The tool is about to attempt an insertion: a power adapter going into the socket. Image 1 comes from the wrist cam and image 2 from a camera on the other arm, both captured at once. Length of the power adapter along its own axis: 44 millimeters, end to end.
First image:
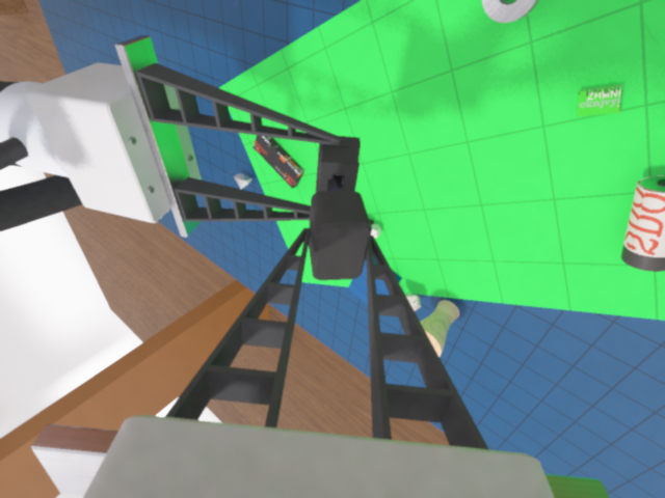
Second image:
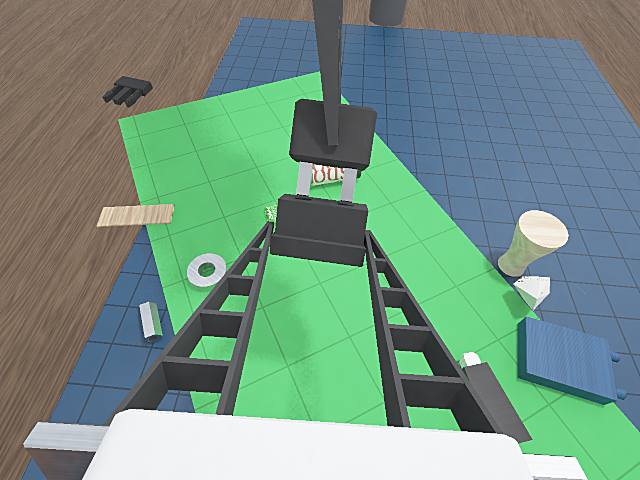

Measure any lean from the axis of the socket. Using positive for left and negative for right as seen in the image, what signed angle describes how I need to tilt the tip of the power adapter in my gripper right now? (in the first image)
-8°

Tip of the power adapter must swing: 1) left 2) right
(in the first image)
2

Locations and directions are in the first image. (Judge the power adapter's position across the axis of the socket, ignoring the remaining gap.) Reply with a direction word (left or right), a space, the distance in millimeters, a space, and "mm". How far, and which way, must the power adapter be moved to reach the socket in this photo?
right 3.8 mm

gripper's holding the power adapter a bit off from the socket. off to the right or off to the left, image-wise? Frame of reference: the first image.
to the left
